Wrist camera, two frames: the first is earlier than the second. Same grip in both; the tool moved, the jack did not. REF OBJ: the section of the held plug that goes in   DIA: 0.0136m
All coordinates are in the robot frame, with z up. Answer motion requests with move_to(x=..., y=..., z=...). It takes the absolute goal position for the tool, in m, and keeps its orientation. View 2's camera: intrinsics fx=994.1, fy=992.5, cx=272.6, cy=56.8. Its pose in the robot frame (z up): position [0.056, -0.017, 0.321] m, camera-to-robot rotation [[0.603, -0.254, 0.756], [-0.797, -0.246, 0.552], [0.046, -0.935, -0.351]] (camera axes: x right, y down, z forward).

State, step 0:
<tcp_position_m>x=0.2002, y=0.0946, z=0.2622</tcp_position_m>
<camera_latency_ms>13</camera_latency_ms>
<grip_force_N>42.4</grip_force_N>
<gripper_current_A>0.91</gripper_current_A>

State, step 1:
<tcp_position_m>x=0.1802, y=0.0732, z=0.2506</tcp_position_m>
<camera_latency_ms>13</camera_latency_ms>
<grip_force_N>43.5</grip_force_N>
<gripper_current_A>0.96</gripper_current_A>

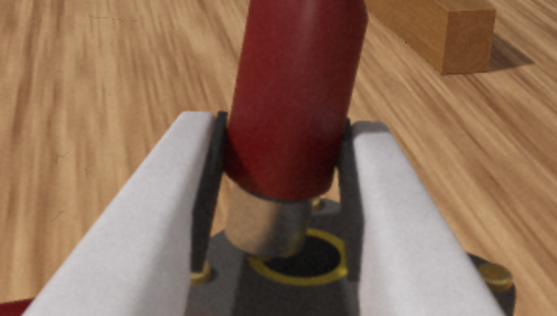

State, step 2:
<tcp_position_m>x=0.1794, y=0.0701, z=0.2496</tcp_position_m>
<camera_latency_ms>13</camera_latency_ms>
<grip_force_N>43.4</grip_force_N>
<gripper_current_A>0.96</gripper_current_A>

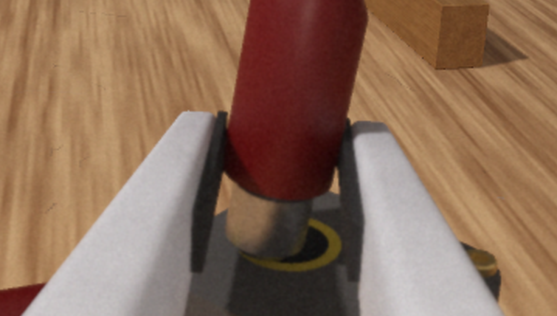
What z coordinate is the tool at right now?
0.2496
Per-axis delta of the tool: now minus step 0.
x=-0.0208, y=-0.0245, z=-0.0126
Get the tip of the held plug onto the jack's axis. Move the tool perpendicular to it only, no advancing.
move_to(x=0.1844, y=0.0684, z=0.2496)
